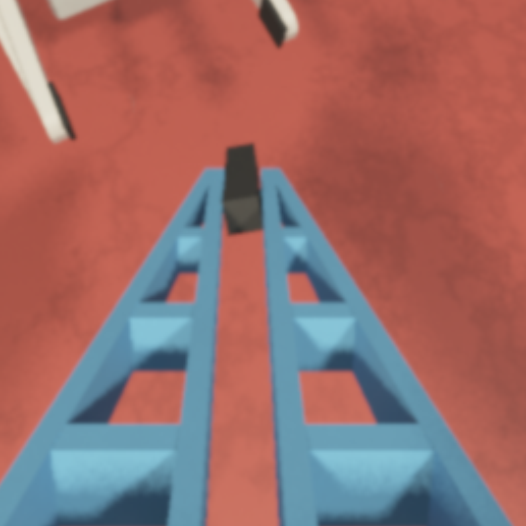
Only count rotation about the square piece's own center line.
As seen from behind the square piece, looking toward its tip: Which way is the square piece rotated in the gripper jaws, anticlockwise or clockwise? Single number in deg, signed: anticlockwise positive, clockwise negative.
10
